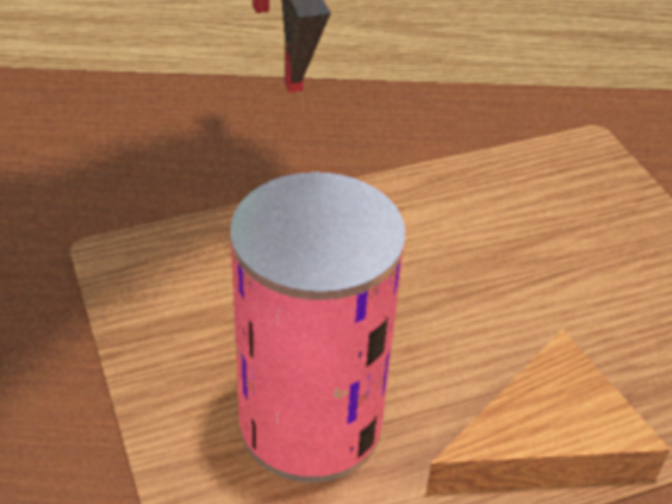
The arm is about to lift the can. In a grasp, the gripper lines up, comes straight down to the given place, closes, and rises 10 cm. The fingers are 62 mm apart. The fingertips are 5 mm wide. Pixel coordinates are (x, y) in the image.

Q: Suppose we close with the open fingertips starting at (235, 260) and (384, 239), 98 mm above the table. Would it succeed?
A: No.
